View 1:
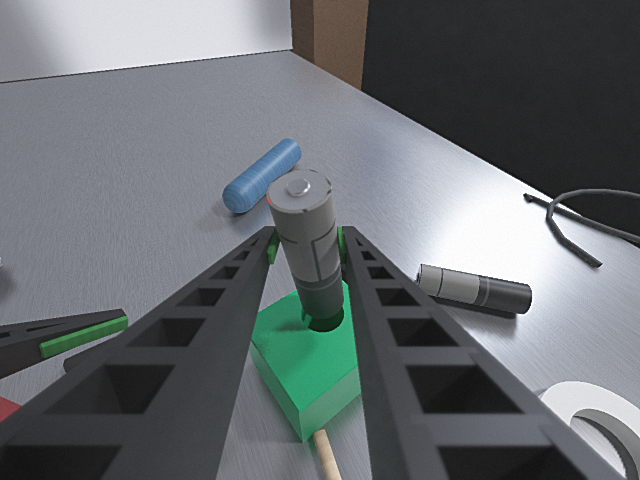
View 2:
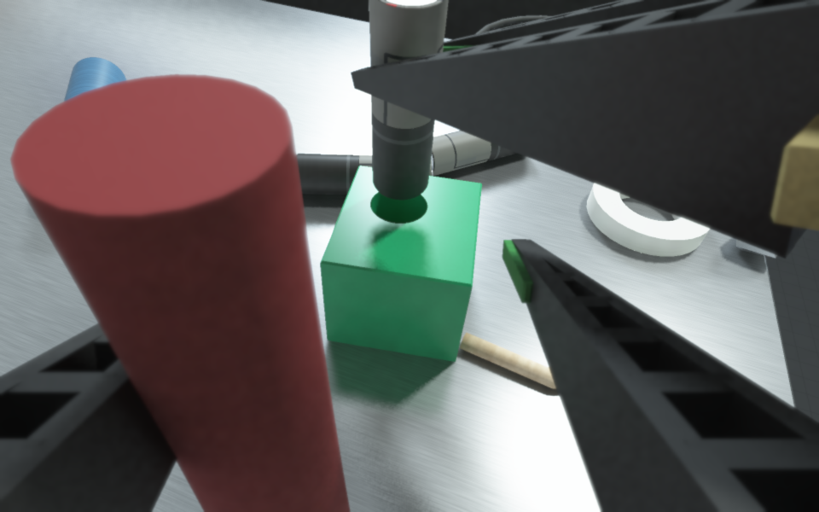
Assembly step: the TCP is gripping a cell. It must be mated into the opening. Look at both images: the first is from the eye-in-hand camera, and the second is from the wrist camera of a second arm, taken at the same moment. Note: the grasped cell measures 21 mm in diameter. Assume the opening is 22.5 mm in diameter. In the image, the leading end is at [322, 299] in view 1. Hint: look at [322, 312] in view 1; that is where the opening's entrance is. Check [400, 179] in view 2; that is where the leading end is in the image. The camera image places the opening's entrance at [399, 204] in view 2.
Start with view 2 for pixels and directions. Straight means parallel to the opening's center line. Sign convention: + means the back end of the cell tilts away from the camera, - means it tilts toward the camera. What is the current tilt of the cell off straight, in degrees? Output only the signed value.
-9
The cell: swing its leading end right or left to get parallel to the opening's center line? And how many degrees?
1 degree left
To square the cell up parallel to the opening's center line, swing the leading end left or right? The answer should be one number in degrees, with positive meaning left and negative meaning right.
1
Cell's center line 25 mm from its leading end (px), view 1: [316, 270]
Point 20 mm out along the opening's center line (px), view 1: [322, 289]
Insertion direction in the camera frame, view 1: [0.00, 0.72, 0.69]
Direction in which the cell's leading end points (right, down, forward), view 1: [0.11, 0.64, 0.76]
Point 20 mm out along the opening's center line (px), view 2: [401, 161]
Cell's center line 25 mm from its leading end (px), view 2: [402, 125]
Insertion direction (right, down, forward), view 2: [-0.06, 0.70, 0.71]
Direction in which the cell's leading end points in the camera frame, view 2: [-0.05, 0.58, 0.81]
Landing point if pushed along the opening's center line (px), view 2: [399, 204]
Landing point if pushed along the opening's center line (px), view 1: [322, 312]
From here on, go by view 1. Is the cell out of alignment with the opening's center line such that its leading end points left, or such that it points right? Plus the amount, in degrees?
6 degrees right
